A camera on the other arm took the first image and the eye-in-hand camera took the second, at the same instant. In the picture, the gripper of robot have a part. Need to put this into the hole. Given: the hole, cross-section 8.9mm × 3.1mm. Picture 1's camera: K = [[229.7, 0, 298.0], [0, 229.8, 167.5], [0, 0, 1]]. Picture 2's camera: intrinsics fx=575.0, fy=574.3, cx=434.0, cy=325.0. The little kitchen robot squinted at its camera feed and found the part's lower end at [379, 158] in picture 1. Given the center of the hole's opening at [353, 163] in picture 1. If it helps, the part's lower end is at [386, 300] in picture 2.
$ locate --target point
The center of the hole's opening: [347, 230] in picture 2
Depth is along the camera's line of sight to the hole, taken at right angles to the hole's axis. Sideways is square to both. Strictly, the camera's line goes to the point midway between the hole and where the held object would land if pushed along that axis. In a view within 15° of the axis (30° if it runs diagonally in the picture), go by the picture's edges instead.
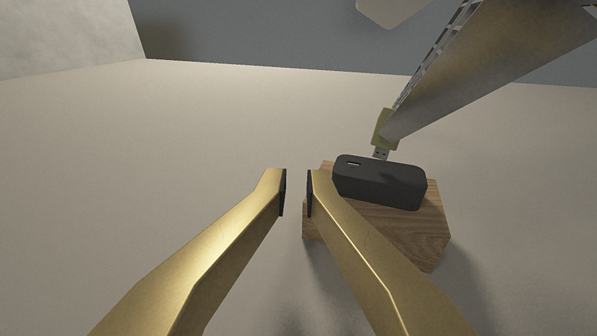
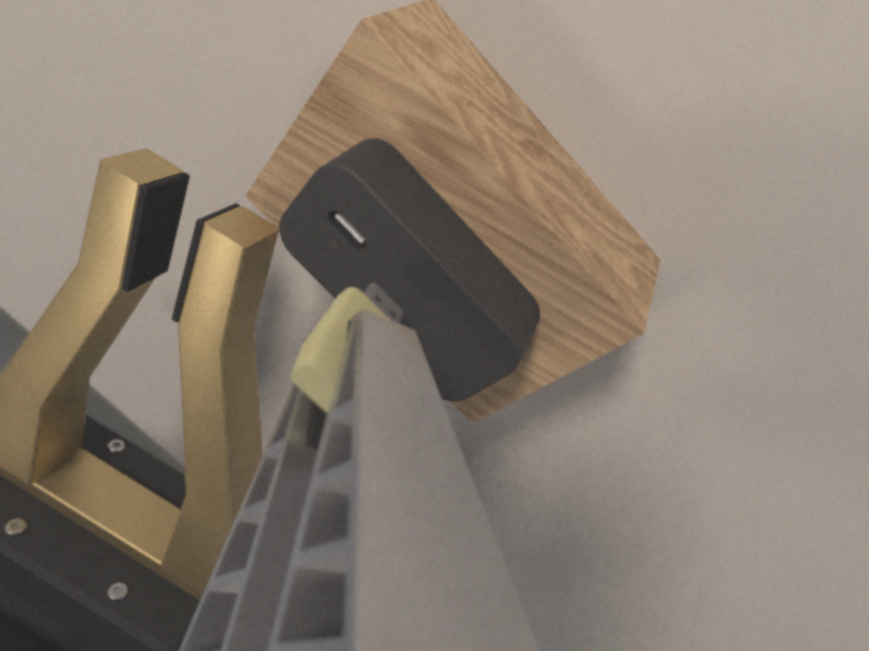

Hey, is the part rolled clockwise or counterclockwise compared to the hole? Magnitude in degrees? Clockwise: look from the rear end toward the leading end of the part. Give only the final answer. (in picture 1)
Clockwise, 4°
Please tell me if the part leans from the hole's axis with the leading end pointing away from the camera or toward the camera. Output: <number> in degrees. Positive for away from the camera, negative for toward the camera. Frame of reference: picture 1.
-11
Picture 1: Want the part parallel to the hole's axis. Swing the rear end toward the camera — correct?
Yes
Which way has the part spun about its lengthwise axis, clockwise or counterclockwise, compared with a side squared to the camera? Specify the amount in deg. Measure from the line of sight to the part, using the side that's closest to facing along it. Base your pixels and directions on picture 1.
Can't tell exactly from this view: probably between 20° clockwise and 11° counterclockwise. A closer look or another angle would help.
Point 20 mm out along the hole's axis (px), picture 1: [358, 132]
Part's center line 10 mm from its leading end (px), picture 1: [384, 141]
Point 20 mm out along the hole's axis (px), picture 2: [281, 285]
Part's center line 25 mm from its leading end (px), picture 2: [337, 387]
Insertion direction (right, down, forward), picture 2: [0.39, -0.54, 0.74]
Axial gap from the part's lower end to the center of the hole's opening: 6 mm
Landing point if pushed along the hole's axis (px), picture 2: [400, 284]
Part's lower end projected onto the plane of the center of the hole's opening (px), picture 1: [377, 167]
